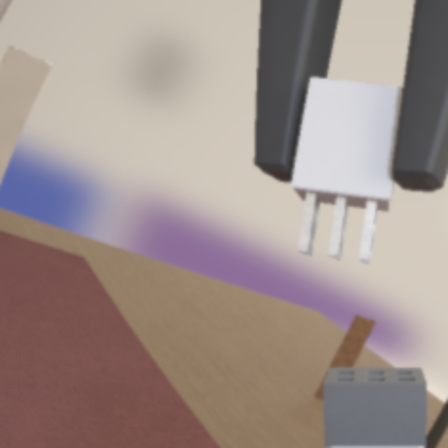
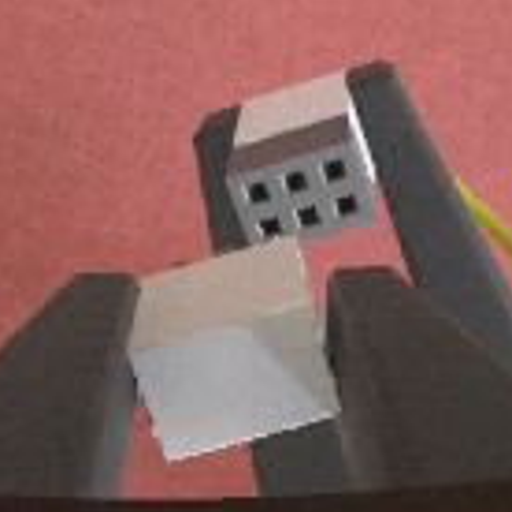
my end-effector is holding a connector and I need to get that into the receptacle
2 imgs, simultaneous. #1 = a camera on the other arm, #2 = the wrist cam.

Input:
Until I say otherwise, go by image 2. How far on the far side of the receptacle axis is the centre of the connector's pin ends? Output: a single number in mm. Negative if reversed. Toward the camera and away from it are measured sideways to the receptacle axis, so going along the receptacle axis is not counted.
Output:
1
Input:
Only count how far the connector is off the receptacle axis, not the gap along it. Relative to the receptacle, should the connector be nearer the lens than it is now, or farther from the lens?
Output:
Nearer
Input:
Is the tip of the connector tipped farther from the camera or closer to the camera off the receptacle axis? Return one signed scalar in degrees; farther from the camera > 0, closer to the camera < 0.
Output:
9
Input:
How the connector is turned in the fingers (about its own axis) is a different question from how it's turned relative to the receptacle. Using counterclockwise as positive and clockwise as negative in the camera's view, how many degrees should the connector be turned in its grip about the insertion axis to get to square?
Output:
-16°
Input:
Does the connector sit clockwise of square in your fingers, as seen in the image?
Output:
No
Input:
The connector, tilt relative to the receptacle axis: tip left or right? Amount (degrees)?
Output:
4 degrees left
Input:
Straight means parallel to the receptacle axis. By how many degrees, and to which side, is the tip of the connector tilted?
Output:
4° to the left
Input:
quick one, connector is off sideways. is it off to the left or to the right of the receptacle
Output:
to the left
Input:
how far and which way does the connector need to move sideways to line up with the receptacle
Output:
7 mm right
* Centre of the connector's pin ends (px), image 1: (334, 257)
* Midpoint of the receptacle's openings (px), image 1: (375, 375)
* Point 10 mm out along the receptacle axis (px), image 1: (375, 317)
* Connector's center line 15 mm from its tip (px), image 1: (347, 171)
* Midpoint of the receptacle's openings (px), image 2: (301, 200)
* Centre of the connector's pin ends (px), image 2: (232, 274)
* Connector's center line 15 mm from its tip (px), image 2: (233, 323)
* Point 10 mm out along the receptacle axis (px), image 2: (299, 234)
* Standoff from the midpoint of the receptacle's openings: 20 mm
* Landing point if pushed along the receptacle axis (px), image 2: (245, 202)
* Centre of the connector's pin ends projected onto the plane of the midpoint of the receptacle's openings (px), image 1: (335, 372)
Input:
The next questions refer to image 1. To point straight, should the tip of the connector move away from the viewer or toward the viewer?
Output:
away
